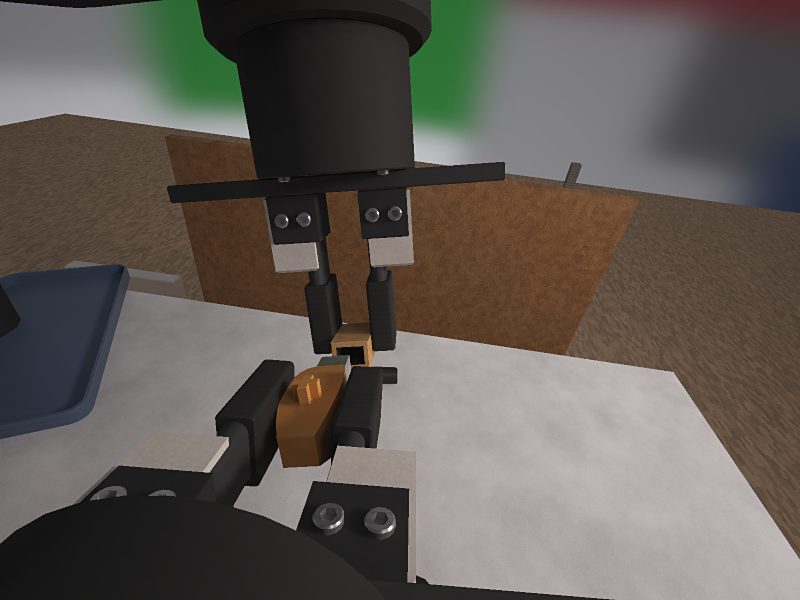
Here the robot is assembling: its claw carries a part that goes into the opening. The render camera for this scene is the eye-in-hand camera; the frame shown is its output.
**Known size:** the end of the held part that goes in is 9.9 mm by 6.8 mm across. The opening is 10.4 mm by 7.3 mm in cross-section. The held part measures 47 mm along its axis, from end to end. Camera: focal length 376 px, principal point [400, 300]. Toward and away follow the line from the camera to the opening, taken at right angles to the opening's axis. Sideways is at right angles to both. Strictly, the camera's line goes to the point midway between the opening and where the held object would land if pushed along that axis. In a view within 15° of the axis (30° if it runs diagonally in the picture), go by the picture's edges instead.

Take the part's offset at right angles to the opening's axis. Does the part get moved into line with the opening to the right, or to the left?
right
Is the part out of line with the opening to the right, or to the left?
left
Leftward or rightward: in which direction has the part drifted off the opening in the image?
Leftward
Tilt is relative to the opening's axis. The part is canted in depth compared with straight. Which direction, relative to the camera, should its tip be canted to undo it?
Away from the camera
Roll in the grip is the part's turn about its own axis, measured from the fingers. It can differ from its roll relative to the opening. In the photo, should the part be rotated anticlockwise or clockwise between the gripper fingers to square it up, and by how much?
It should be rotated 9° clockwise between the fingers.
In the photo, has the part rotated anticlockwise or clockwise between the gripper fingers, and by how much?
It has rotated 9° anticlockwise between the fingers.
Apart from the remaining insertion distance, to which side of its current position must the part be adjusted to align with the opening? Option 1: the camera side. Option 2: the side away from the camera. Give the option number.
1
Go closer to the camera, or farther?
Closer.
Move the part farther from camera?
No
